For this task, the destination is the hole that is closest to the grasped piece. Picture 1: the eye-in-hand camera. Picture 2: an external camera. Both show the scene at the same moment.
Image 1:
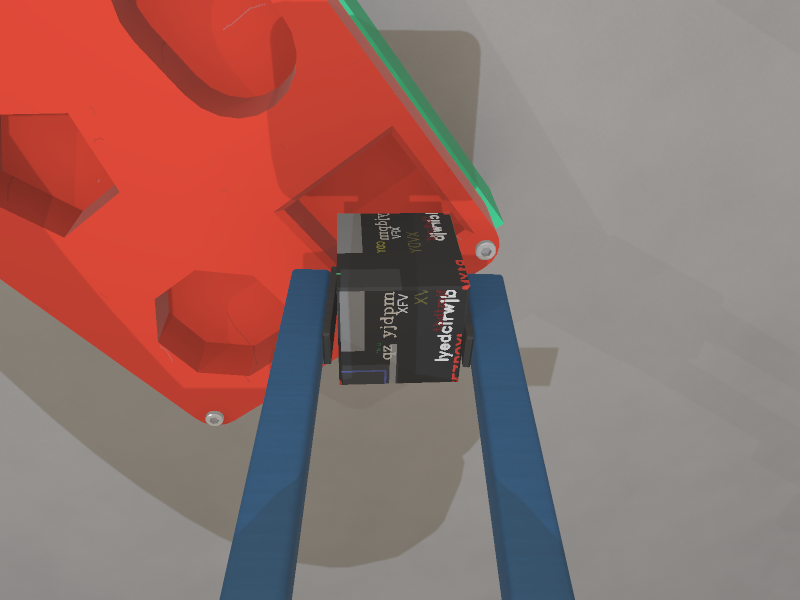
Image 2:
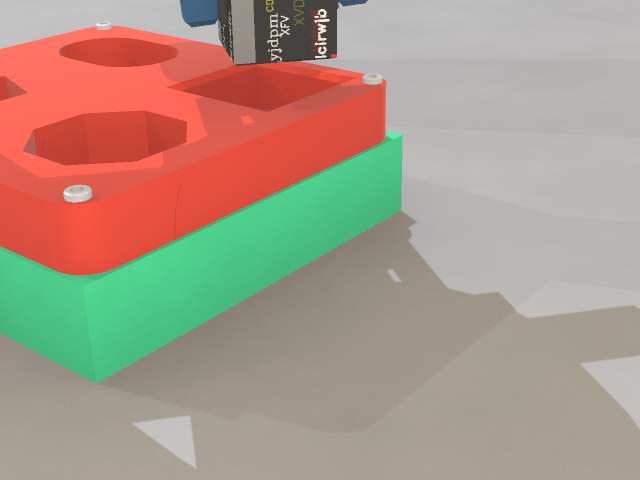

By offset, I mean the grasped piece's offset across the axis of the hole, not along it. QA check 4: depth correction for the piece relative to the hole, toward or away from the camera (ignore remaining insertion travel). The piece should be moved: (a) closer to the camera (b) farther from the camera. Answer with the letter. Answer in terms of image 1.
a
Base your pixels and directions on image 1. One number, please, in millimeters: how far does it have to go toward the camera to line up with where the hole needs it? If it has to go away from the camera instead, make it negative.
+5.3 mm
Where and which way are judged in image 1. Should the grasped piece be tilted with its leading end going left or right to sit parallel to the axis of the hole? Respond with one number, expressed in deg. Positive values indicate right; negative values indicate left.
0.1
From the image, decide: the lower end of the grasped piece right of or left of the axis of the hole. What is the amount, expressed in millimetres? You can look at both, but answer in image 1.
Right, 3.2 mm
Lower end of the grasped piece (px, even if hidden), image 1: (392, 259)
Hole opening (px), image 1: (376, 223)
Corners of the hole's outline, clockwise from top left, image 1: (283, 213), (390, 135), (465, 232), (364, 297)
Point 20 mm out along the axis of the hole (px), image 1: (380, 262)
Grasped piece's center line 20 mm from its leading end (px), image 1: (397, 304)
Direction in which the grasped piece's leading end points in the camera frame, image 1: [-0.08, -0.60, 0.80]
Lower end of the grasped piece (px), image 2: (276, 49)
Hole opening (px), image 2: (261, 82)
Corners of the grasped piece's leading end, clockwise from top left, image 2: (221, 40), (311, 34), (334, 58), (236, 65)
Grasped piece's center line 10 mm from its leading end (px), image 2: (274, 14)
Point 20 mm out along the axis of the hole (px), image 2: (258, 14)
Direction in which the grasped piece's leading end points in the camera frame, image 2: [0.01, 0.90, 0.44]
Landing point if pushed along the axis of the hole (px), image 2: (277, 86)
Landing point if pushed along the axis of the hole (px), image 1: (389, 238)
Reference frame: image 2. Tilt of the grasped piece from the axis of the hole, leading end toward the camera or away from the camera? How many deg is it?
Away, 0.7 degrees
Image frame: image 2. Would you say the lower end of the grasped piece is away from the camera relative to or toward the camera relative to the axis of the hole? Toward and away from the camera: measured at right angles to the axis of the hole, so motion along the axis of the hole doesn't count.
Toward
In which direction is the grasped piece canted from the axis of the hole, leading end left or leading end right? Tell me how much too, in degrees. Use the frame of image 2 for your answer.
Left, 0.3 degrees
